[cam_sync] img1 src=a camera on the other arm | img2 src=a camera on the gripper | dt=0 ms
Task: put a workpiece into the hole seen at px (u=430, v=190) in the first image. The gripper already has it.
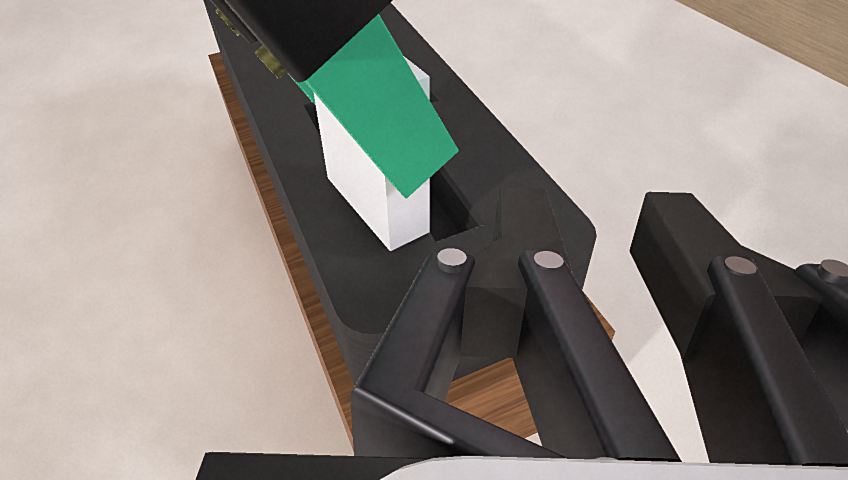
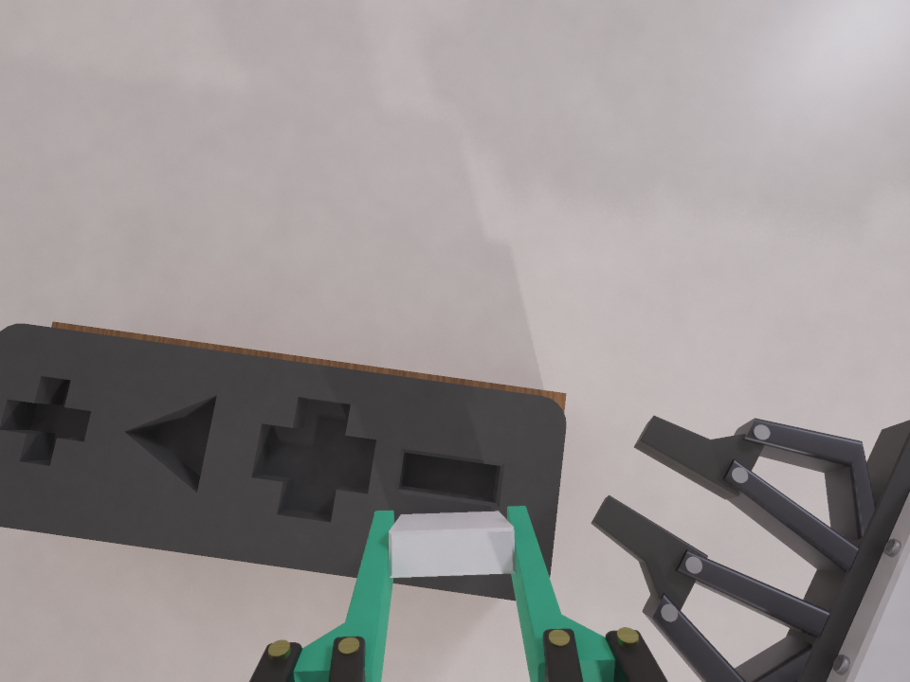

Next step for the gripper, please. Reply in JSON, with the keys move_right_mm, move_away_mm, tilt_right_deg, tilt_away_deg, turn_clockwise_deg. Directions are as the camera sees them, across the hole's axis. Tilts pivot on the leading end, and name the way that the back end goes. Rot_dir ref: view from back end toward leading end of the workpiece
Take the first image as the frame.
{"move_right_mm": 16.1, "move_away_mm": 8.6, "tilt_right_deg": -2, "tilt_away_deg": -1, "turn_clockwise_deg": 10}

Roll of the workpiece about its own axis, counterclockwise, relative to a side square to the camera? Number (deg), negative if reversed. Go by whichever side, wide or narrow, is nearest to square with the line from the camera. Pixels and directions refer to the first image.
+27
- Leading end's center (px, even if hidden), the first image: [376, 206]
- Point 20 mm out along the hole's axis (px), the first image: [428, 136]
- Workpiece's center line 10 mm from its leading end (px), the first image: [373, 179]
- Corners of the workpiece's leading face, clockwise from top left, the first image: [332, 180], [363, 168], [424, 233], [391, 249]
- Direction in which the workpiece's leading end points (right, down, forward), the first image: [0.02, 0.68, 0.73]
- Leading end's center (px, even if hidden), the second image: [450, 530]
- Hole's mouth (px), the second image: [449, 477]
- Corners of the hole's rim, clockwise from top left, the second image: [403, 452], [500, 466], [496, 503], [398, 489]
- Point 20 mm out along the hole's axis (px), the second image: [449, 482]
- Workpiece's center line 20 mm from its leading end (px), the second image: [451, 538]
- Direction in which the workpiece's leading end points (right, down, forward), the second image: [-0.02, 0.19, 0.98]
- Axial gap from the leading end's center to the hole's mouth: 4 mm
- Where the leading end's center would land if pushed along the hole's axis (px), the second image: [450, 528]
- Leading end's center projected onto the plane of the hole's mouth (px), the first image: [377, 215]
